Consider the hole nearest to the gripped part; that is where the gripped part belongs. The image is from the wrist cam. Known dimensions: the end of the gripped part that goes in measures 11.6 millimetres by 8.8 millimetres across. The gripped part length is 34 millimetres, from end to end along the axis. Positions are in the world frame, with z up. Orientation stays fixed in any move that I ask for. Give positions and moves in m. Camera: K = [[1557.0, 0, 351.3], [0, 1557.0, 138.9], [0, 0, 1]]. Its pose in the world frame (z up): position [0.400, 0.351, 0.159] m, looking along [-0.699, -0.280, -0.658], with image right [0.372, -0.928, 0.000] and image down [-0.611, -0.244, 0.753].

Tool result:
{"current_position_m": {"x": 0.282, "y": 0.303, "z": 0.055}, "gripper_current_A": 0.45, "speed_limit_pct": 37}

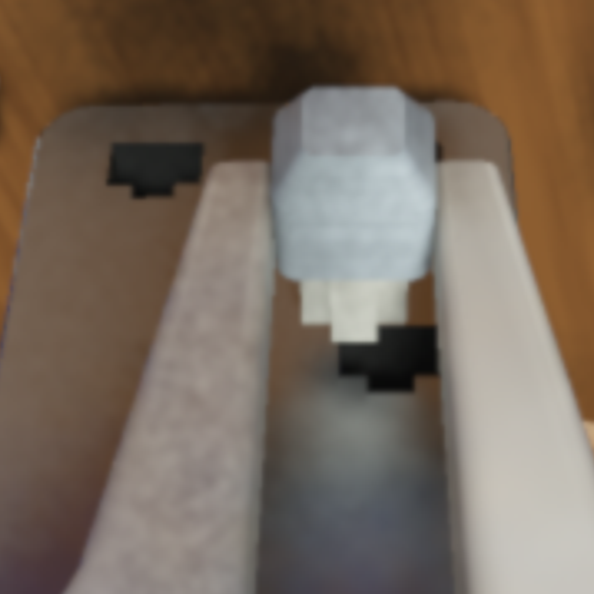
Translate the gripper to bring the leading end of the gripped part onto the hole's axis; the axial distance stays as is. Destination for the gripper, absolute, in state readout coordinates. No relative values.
{"x": 0.284, "y": 0.299, "z": 0.057}
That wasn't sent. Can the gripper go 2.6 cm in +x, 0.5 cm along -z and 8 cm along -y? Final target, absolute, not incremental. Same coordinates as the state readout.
{"x": 0.308, "y": 0.223, "z": 0.050}
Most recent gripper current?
0.45 A
